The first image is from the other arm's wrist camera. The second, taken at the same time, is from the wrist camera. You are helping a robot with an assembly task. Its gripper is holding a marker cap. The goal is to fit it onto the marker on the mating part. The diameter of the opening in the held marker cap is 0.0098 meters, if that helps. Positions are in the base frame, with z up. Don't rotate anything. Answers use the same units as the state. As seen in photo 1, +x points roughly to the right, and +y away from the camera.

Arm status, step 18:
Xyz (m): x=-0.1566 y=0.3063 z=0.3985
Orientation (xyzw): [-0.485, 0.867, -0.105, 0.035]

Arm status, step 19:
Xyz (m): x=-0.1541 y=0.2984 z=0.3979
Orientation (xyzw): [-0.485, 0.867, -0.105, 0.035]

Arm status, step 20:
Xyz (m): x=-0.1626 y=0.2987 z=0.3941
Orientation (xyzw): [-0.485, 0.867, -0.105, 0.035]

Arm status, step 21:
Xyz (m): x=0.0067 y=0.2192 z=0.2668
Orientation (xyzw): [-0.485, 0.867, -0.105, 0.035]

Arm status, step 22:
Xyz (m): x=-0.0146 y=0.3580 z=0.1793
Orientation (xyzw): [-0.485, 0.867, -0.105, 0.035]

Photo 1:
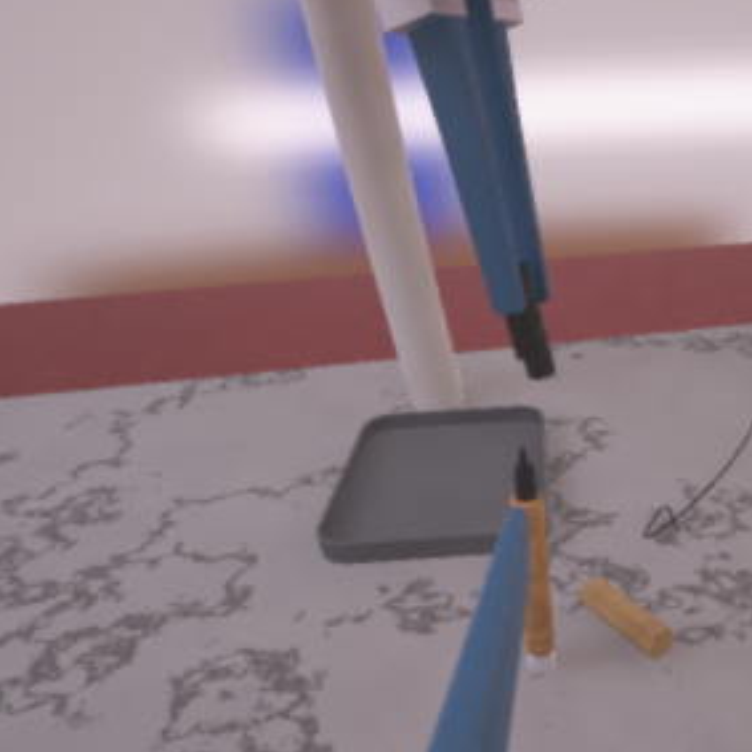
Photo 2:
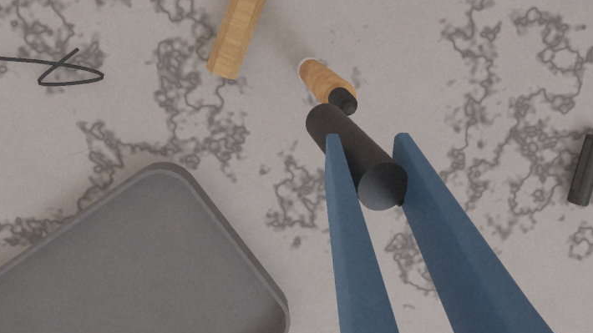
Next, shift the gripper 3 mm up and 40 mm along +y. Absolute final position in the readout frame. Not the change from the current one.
x=-0.0146 y=0.3980 z=0.1823
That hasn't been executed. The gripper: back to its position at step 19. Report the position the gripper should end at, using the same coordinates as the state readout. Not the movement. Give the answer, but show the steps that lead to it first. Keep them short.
Now at x=-0.0146 y=0.3580 z=0.1793
Move by x=-0.1395 y=-0.0596 z=0.2186
x: -0.0146 - 0.1395 = -0.1541
y: 0.3580 - 0.0596 = 0.2984
z: 0.1793 + 0.2186 = 0.3979
Final answer: x=-0.1541 y=0.2984 z=0.3979
